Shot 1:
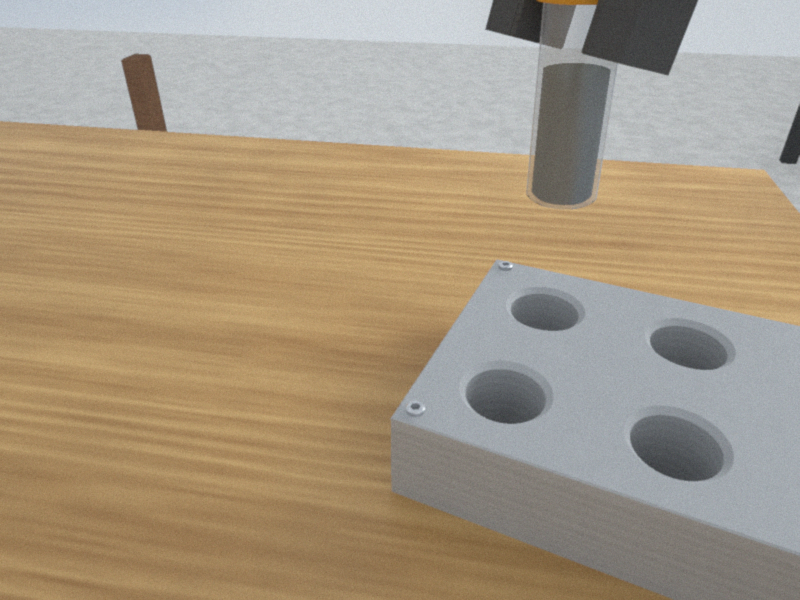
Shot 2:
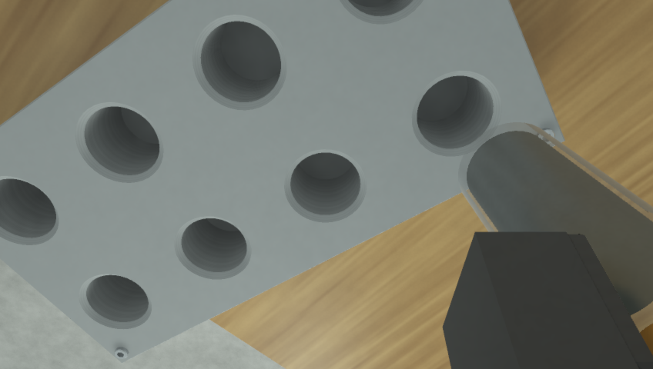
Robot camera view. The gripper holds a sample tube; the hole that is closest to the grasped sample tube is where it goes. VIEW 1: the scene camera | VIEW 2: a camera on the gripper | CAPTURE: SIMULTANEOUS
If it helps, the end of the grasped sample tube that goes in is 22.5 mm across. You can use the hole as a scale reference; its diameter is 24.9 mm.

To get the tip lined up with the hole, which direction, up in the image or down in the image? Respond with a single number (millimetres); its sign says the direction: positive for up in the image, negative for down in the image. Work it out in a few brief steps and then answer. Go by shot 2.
Tip at x=505, y=167, hole at x=456, y=115
Gap along the axis ≈ 45.4 mm
Pushed straight in, it lands at x=454, y=108
Its miss has a component of 6.8 px up in the image
Scale that way ≈ 3.02 px/mm
Offset = 6.8 / 3.02 = 2.3 mm
=> -2.3

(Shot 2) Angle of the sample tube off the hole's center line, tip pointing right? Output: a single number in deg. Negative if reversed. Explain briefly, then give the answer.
Tip at x=505, y=167
30 mm back along its center line: x=576, y=239
If it were straight, that would be at x=569, y=241
The difference has a component of 6.1 px right
At about 5.92 px/mm, that's 6.1 / 5.92 = 1.0 mm
Its back end leans asin(1.0 / 30) = 2° that way, so its tip points left
=> -2

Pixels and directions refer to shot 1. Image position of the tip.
x=560, y=196

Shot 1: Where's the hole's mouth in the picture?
x=545, y=307

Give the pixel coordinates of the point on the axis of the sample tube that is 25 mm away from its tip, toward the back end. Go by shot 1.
x=570, y=120

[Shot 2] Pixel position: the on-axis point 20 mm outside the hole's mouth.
x=475, y=137

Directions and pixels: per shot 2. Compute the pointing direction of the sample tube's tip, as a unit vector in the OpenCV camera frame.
[-0.03, -0.44, 0.90]

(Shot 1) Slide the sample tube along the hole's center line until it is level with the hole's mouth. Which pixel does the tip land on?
x=542, y=310

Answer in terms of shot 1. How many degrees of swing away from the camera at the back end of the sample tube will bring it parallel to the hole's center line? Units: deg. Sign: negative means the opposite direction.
-1

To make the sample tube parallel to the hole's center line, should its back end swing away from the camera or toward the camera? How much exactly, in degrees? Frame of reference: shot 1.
toward, 1°
